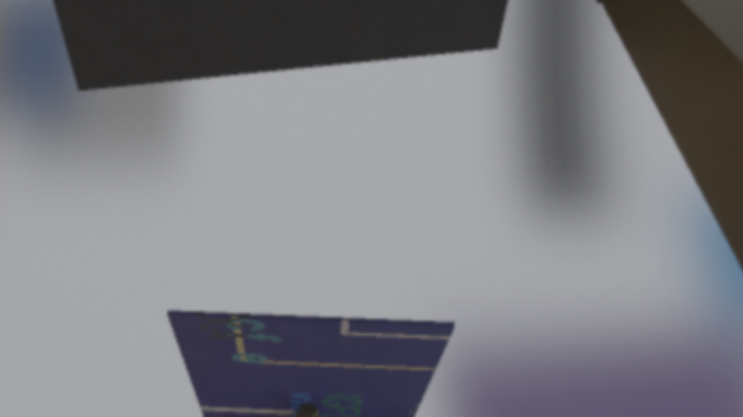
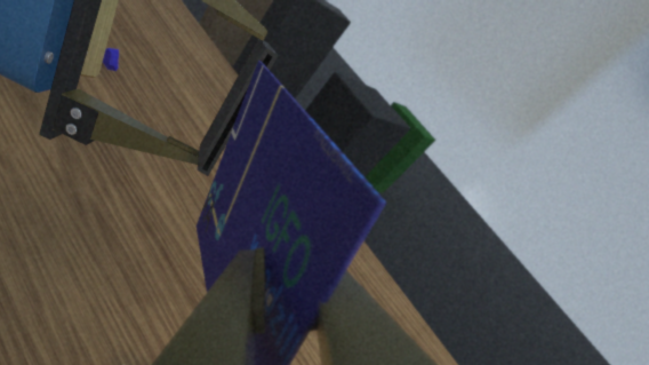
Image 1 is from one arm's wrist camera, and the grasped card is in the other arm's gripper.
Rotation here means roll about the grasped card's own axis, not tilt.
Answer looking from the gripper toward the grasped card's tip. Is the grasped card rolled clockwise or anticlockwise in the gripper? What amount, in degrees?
27.2° clockwise
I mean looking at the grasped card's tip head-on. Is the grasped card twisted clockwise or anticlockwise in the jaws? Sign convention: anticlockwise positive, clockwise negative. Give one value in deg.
27.2
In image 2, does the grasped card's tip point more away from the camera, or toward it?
Away
